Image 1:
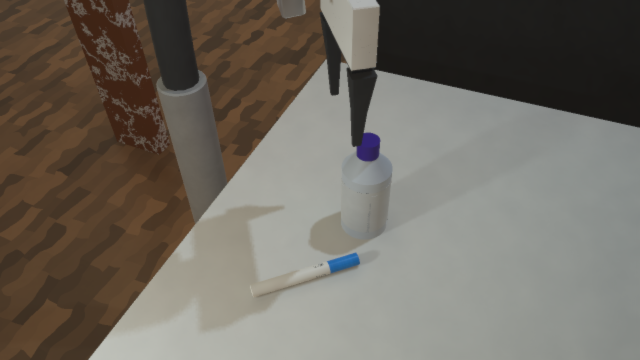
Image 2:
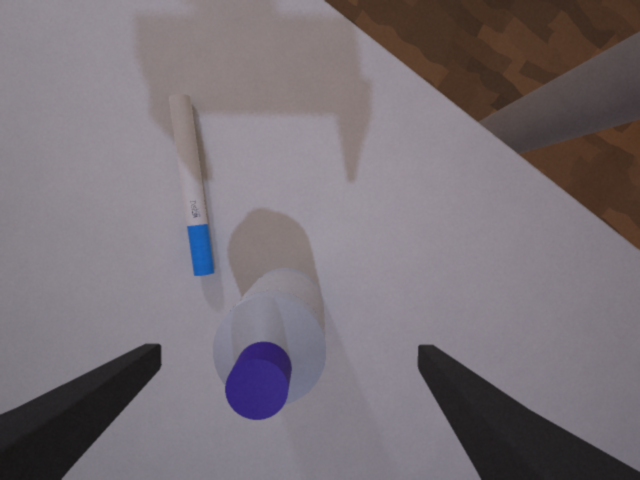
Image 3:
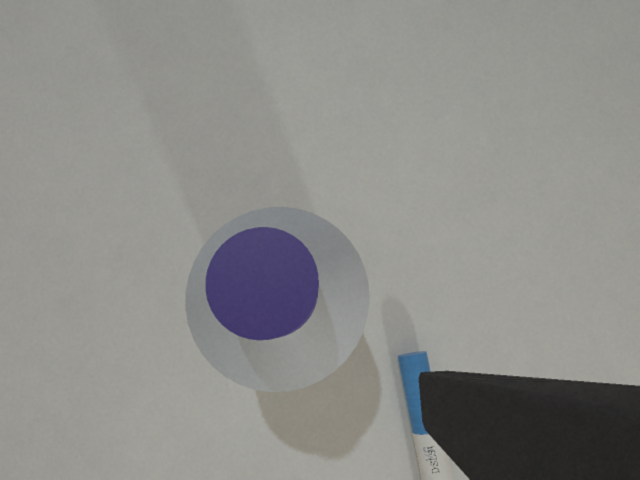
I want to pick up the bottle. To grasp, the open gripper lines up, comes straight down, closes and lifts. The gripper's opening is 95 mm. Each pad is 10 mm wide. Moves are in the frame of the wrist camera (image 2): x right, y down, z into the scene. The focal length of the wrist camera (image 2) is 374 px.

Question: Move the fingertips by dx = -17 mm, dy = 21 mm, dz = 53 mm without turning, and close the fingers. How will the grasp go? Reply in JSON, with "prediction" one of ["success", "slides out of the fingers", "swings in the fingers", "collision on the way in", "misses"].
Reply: {"prediction": "success"}

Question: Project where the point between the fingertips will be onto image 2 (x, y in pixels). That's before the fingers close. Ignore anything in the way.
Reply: (264, 365)

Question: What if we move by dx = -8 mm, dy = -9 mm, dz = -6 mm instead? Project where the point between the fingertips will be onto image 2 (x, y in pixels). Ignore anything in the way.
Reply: (264, 335)

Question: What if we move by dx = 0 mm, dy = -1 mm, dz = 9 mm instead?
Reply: (291, 347)
